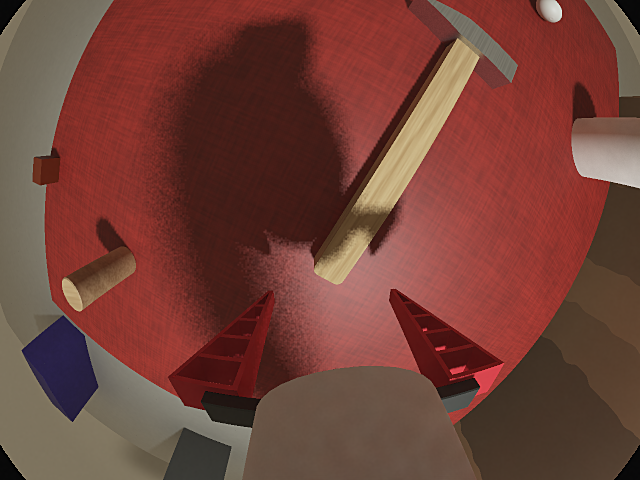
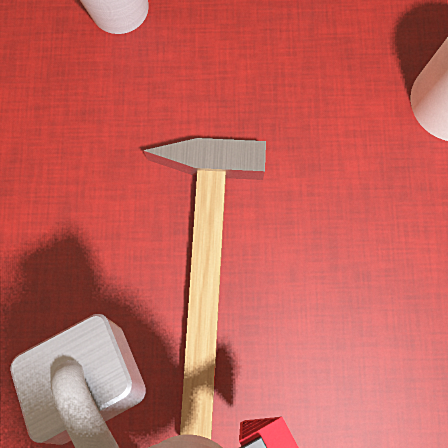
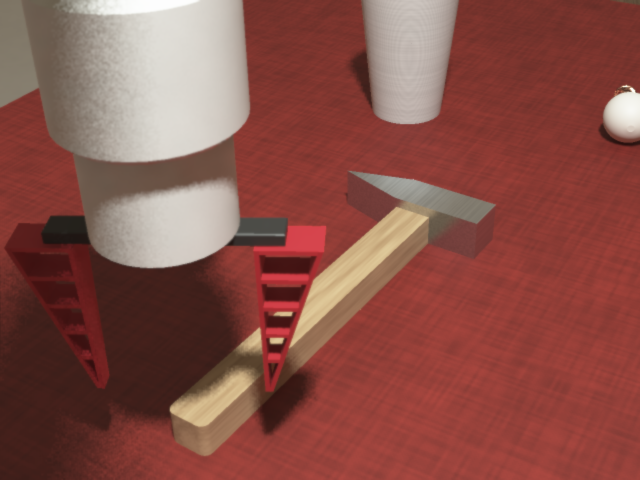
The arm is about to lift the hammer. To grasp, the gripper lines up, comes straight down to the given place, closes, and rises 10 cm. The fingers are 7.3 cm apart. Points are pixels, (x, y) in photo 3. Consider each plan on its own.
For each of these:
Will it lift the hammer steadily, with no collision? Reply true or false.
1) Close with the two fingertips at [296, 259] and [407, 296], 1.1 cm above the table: false
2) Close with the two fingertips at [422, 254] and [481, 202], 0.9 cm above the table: true
